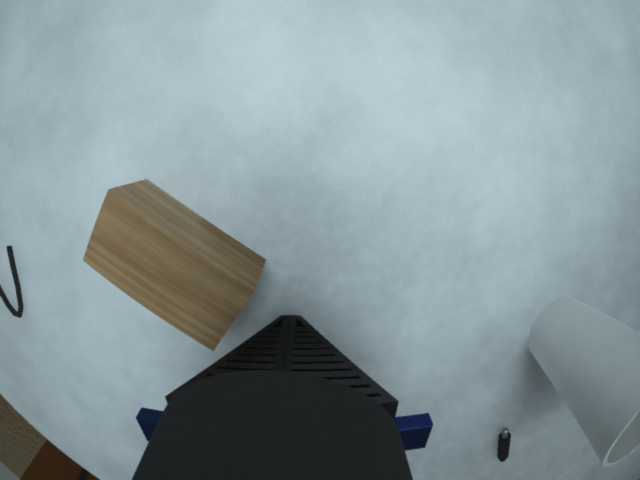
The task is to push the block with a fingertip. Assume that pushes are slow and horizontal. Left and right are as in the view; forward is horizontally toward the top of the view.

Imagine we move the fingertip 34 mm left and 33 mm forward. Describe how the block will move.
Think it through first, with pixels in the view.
The push goes from (290, 321) to (215, 259).
In the view, it goes mostly left.
The center of mass is at (174, 260). Projected to the push's height, it's at (182, 253).
The push's line passes above the center of mass.
Pushing left, above the center of mass, turns it counterclockwise.
Answer: It slides, and turns counterclockwise by about 5° (seen from above).
